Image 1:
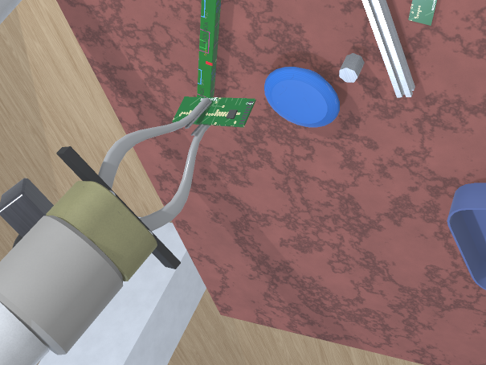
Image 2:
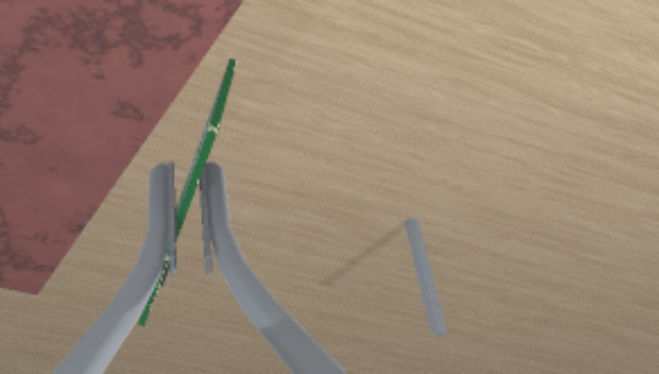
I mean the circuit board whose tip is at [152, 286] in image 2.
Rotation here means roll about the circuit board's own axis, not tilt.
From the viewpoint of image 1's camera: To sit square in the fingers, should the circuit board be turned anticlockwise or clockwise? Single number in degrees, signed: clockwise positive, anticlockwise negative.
15
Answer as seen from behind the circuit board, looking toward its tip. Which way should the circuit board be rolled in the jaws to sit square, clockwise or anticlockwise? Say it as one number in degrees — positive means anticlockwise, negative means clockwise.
15
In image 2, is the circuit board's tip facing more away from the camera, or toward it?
away
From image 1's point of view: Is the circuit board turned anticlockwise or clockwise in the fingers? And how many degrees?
anticlockwise, 15°
